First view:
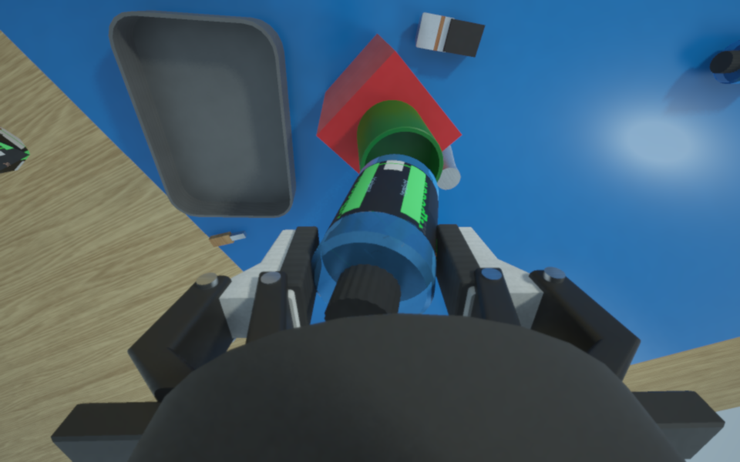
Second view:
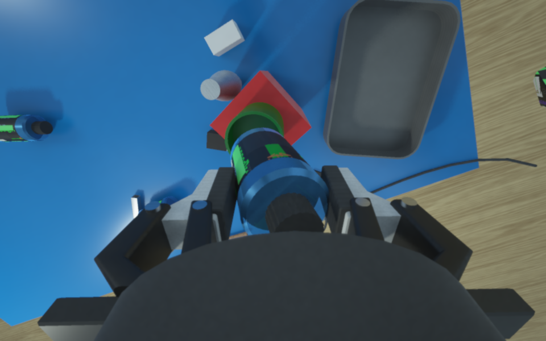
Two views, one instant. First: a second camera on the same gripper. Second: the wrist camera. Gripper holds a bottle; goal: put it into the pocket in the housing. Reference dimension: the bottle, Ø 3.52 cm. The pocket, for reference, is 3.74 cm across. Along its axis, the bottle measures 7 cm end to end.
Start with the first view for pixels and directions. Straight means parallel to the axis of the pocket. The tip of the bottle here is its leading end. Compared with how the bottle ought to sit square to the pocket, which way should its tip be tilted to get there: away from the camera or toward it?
Toward it

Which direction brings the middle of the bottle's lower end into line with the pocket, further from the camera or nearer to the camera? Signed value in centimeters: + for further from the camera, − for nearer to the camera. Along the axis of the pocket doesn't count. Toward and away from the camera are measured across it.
0.3

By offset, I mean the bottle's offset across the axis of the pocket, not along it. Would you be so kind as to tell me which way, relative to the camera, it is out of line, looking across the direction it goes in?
Toward the camera

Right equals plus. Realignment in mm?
6 mm

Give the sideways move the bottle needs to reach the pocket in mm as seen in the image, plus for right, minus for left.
+6 mm

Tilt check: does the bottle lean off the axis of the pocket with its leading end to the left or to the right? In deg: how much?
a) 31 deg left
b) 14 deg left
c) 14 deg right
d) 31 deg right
c

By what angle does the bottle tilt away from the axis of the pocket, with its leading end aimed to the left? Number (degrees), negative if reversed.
-14
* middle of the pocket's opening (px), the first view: [401, 169]
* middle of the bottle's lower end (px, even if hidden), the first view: [396, 192]
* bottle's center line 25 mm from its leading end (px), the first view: [387, 224]
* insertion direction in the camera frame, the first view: [-0.07, -0.60, 0.80]
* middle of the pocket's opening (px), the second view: [254, 141]
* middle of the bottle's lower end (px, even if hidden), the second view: [260, 155]
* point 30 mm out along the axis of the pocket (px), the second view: [248, 156]
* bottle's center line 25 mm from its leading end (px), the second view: [269, 174]
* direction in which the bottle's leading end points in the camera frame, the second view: [-0.23, -0.42, 0.88]
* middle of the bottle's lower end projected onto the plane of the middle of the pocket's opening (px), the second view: [263, 143]
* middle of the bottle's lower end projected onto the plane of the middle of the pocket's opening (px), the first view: [389, 166]

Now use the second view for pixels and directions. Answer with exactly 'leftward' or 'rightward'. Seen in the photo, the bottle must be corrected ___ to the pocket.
leftward

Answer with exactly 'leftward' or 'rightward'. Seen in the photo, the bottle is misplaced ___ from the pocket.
rightward

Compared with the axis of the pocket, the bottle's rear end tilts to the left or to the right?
right
